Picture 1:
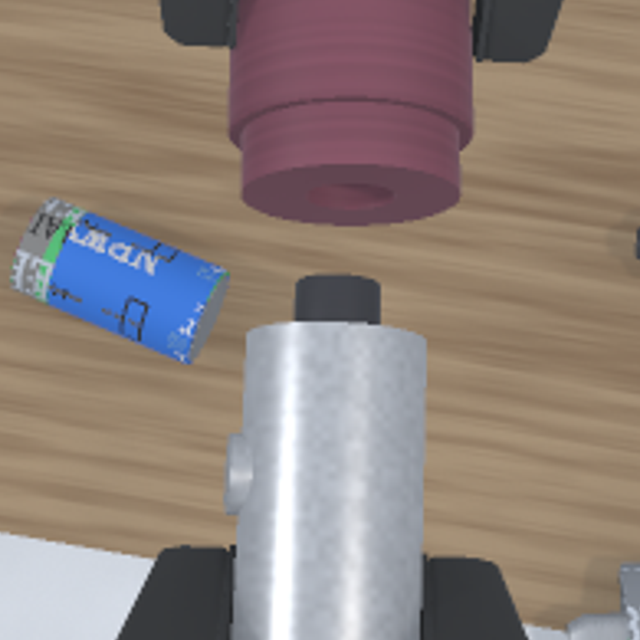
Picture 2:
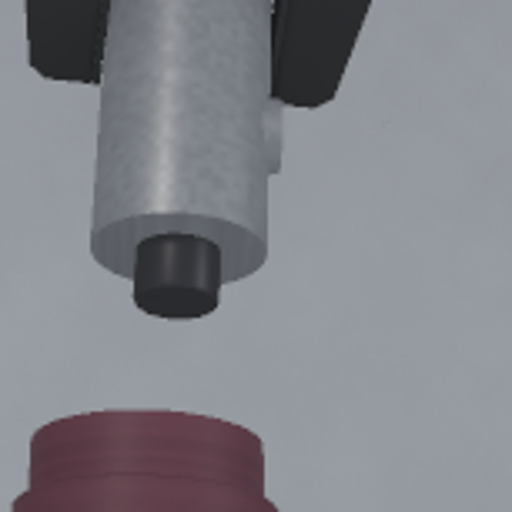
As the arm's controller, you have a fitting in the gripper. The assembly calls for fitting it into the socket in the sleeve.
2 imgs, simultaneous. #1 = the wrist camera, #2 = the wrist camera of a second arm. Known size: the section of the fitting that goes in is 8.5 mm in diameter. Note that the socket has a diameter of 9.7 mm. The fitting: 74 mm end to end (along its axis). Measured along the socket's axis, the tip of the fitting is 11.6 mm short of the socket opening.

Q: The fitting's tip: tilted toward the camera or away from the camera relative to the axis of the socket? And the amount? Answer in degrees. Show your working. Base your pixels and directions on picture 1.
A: If it were straight, the fitting would be seen about 76° from end-on
It's seen about 78° from end-on
Its tail end leans 78 - 76 = 2° away from the camera, so its tip points toward the camera
So: Toward, 2°
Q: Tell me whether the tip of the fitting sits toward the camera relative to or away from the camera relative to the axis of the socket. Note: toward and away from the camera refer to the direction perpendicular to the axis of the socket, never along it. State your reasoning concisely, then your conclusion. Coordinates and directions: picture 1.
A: Picture 1: tip at [338, 282], socket at [350, 196]
Picture 2: tip at [175, 303], socket at [146, 445]
Let g be the gap along the axis, d the offset away from picture 1's camera, and s the offset to the right in picture 1
s ≈ -1.2 mm
In picture 1 it looks 8.5 mm out along the axis: 0.96 g + 0.28 d = 8.5
In picture 2 it looks 13.9 mm out along the axis: 0.96 g - 0.29 d + 0.04 s = 13.9
Solving: g = 11.6 mm, d = -9.6 mm
So: Toward
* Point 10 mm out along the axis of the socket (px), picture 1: [350, 289]
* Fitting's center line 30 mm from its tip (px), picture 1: [327, 596]
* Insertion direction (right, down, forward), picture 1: [0.01, -0.95, 0.31]
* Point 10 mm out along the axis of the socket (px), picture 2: [149, 351]
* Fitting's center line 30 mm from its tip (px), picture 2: [187, 42]
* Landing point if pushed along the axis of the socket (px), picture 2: [173, 417]
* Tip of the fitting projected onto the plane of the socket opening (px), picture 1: [338, 169]
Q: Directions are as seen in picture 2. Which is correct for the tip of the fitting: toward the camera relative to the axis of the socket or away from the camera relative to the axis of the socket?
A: Toward
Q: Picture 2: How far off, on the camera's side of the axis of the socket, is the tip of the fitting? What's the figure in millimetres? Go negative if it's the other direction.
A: 9.3
